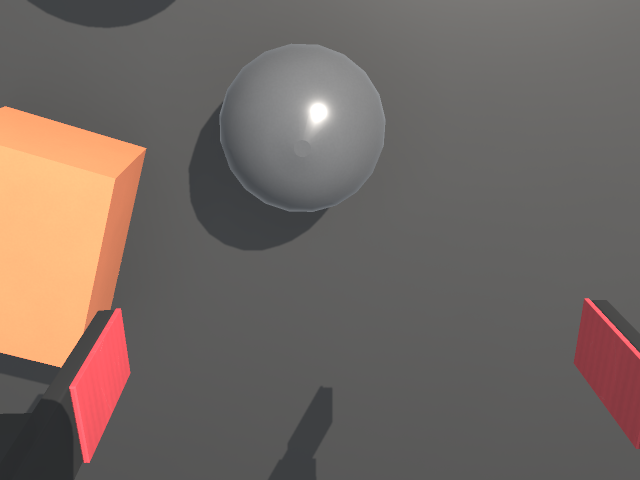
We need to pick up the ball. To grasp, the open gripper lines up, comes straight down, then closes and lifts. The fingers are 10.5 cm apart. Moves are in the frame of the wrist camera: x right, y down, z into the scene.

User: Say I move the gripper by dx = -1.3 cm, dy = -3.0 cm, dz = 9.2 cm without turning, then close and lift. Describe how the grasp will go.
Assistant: It slips out as the fingers close.
